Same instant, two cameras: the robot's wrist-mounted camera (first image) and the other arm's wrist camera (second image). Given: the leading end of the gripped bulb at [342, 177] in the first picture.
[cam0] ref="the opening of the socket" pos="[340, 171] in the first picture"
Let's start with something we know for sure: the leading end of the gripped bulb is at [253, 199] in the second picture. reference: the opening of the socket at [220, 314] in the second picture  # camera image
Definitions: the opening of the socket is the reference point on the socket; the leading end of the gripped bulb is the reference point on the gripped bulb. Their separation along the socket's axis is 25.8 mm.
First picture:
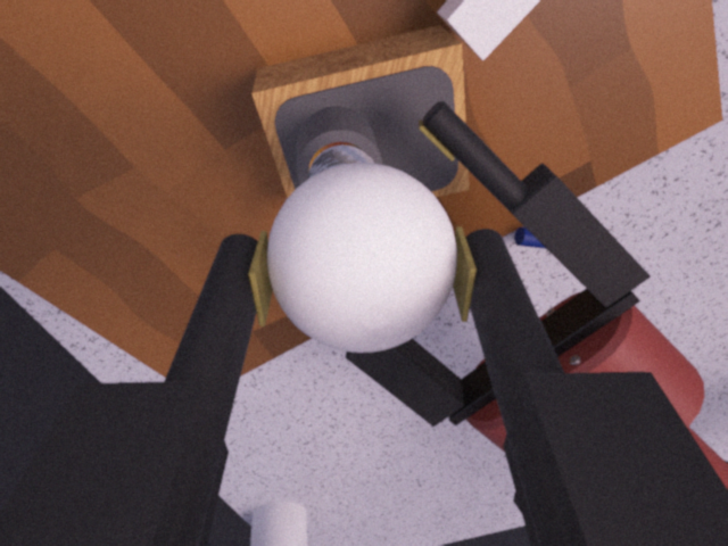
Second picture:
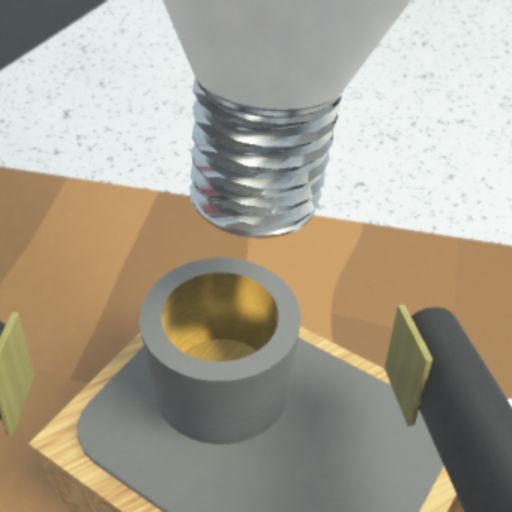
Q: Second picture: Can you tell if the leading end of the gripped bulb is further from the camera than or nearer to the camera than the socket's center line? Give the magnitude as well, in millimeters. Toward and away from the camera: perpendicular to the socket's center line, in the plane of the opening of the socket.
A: Further, 8 mm
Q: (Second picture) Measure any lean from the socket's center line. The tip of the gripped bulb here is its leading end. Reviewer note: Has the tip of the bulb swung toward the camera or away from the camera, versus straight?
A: The tip has swung 2.3° toward the camera.
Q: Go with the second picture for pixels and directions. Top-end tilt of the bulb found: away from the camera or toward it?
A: The top end is tilted 2.3° away from the camera.
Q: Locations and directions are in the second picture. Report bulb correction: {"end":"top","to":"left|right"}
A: {"end":"top","to":"left"}
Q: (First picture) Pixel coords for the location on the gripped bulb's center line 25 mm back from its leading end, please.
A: [349, 206]
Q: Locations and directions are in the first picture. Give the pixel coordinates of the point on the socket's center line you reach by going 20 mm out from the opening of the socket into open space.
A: [344, 194]
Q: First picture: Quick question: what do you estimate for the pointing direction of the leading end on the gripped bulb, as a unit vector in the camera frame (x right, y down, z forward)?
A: [-0.13, -0.56, 0.82]
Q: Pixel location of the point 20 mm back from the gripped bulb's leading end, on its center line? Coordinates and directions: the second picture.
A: [265, 103]
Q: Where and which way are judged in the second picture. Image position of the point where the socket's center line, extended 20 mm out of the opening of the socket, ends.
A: [219, 249]
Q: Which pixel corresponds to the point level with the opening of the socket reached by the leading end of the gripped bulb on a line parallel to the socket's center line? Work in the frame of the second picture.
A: [249, 288]
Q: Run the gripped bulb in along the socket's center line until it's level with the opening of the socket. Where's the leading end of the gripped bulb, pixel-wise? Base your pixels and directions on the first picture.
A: [337, 148]
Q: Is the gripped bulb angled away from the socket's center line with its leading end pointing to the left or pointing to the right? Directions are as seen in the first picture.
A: Left
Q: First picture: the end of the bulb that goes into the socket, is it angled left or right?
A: left
